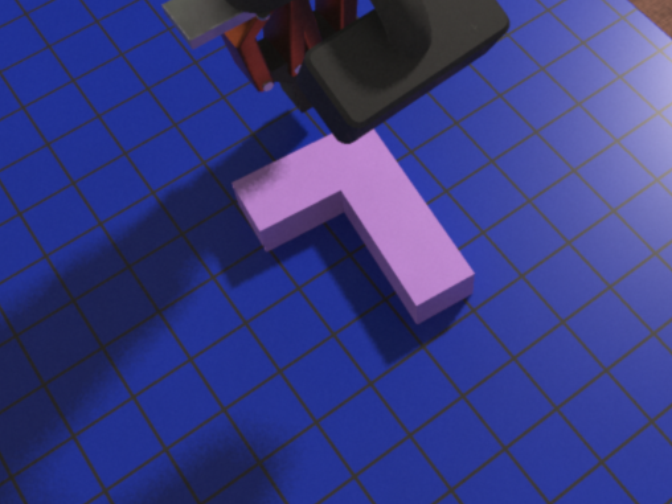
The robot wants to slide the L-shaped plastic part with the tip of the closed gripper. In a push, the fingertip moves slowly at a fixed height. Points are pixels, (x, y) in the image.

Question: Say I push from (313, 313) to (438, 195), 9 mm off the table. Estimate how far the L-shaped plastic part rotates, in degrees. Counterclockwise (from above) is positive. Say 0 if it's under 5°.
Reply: 51
